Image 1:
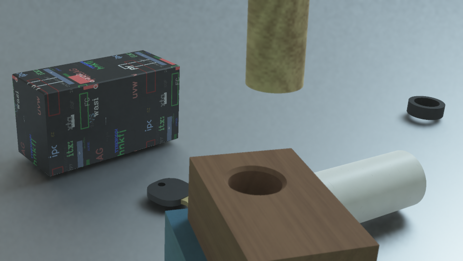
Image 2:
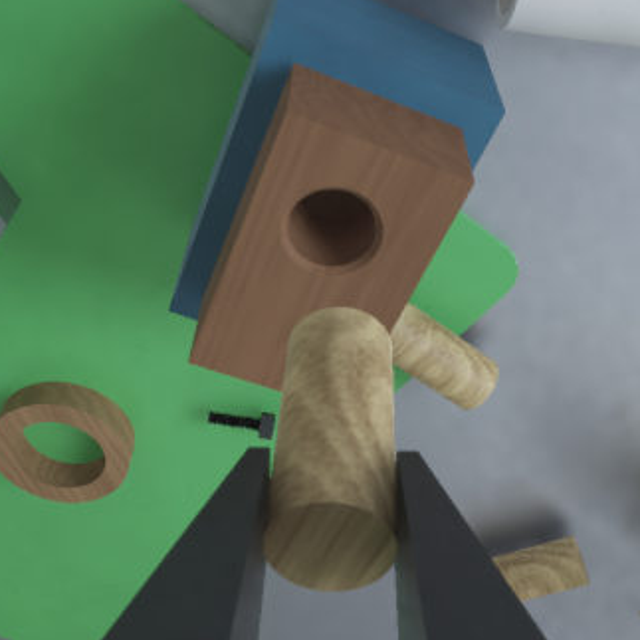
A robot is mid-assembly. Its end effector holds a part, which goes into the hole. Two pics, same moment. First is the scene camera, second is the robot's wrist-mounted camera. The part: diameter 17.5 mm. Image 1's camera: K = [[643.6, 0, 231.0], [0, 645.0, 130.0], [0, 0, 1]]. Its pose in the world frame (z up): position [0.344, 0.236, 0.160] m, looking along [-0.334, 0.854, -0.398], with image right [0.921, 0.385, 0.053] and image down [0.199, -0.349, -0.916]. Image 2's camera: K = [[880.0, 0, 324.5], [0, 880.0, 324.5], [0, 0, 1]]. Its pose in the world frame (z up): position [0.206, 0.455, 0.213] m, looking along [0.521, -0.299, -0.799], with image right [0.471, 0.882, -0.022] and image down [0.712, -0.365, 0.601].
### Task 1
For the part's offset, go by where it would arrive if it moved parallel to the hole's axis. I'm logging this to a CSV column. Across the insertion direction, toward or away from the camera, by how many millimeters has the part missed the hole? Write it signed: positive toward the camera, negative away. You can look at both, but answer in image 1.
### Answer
0.7
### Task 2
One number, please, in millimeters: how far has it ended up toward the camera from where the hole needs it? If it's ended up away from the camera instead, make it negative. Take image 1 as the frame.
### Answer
+0.7 mm
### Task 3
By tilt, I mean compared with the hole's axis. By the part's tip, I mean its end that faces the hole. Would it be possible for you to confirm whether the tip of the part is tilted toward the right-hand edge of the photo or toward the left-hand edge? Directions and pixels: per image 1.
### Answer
It is tilted toward the right-hand edge.
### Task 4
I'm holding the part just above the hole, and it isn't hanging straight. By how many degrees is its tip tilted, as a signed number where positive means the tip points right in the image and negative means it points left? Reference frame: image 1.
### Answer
1.7°
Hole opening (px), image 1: (255, 179)
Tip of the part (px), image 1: (274, 83)
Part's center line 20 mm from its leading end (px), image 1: (277, 17)
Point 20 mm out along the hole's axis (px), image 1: (259, 122)
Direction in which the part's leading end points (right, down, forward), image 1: [-0.02, 0.92, 0.40]
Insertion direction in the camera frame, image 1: [-0.05, 0.92, 0.40]
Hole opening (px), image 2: (331, 232)
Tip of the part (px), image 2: (340, 349)
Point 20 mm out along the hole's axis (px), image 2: (329, 290)
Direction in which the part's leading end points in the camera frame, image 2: [0.05, -0.58, 0.81]
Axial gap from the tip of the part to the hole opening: 33.4 mm
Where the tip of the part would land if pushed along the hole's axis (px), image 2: (341, 245)
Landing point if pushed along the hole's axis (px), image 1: (266, 181)
